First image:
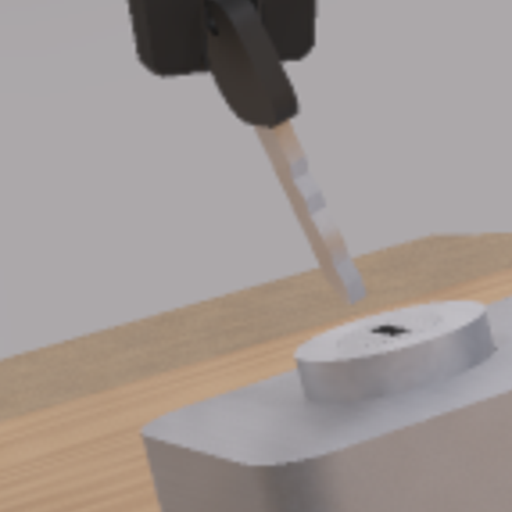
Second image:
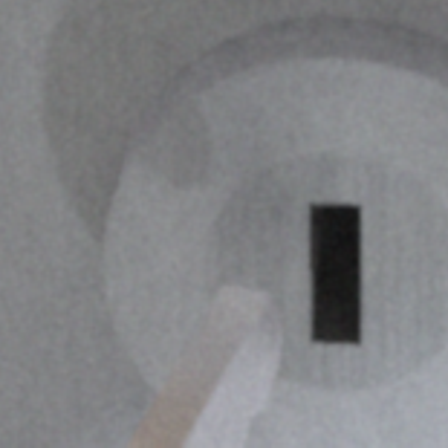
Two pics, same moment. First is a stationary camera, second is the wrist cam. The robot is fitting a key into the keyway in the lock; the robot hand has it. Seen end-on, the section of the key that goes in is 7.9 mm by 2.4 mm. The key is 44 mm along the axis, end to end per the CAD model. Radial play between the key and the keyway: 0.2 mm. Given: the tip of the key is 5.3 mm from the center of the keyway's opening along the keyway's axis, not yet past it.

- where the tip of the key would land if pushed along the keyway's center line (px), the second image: (266, 280)
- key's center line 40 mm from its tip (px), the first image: (221, 16)
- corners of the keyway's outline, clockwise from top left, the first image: (367, 331), (385, 324), (412, 330), (393, 336)
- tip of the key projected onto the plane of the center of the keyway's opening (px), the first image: (365, 339)
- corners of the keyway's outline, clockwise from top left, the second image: (309, 202), (361, 204), (361, 344), (310, 342)
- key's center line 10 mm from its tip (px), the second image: (204, 430)
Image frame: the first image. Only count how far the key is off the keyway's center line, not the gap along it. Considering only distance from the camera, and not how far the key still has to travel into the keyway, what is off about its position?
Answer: It is too close to the camera
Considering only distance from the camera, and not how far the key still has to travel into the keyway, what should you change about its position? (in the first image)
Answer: Move it farther from the camera
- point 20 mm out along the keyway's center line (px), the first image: (352, 178)
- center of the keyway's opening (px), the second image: (335, 273)
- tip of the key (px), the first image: (355, 299)
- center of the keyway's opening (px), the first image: (389, 330)
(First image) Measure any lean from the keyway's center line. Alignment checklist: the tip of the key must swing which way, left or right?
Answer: left
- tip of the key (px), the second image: (260, 330)
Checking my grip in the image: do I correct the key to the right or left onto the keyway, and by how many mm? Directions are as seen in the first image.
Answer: Right, 3.2 mm
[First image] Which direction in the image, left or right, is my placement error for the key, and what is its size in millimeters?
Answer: Left, 3.2 mm
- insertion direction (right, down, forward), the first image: [0.23, 0.96, 0.14]
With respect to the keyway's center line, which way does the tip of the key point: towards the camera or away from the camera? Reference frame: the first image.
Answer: away
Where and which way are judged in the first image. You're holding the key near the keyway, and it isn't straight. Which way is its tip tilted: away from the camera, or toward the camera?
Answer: away
